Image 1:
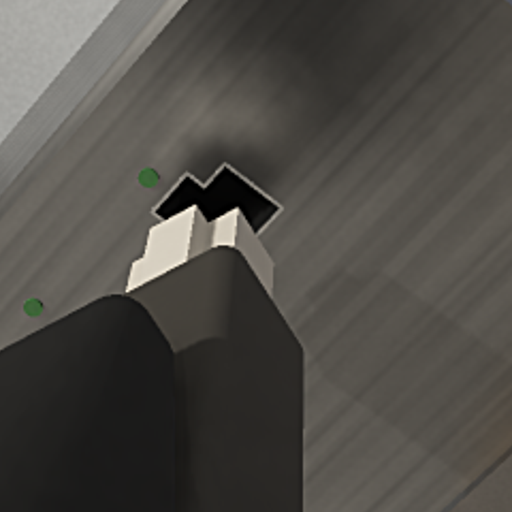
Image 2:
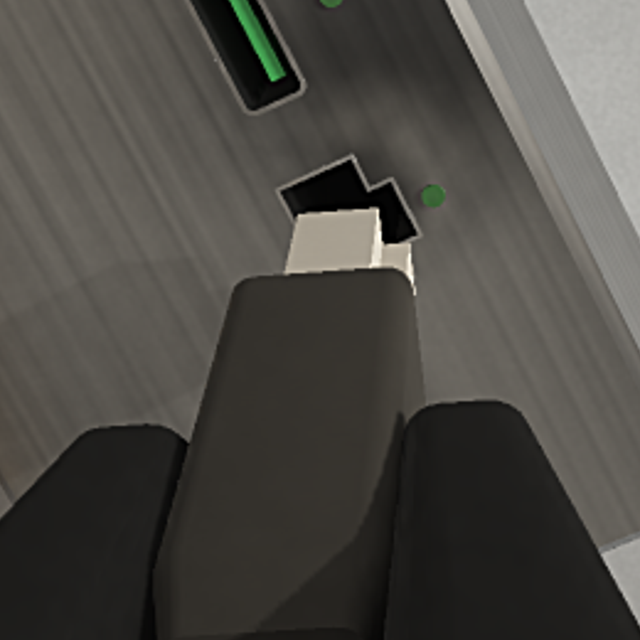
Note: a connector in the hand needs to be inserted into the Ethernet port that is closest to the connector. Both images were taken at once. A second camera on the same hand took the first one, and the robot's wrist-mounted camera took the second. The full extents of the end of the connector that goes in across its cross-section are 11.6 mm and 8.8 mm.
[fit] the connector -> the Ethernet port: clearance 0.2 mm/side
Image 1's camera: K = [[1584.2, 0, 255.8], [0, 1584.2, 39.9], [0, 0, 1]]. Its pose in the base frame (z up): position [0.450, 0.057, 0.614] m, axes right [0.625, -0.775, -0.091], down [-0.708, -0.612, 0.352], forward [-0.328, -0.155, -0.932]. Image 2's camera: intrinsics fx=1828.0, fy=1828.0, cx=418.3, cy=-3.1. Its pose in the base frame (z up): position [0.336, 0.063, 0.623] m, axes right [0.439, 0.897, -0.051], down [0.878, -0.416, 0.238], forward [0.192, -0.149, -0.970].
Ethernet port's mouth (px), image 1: [215, 227]
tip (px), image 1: [203, 261]
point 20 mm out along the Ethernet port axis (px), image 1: [189, 332]
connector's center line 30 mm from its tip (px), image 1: [178, 434]
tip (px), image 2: [346, 273]
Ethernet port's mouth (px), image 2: [346, 233]
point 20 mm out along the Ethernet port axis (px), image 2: [322, 329]
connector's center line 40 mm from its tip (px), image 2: [300, 567]
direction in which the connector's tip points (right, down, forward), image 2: [0.03, -0.31, 0.95]
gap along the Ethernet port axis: 8.5 mm
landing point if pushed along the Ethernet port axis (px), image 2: [354, 236]
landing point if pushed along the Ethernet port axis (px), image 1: [213, 220]
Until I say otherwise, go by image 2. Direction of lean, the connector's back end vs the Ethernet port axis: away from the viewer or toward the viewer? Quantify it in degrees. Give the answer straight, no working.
away, 4°
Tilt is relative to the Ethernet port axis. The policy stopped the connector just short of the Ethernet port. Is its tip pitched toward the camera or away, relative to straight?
Its tip is pitched toward the camera.
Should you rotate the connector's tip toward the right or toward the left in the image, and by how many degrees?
Toward the right, 2°
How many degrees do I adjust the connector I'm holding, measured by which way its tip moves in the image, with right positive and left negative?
2°
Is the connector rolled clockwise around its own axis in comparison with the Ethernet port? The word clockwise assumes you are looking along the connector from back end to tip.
yes
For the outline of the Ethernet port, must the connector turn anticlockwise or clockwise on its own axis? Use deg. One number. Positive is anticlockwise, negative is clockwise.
21
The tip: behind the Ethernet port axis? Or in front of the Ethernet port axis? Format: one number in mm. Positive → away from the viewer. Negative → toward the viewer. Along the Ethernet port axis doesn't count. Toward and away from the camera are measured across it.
0.0
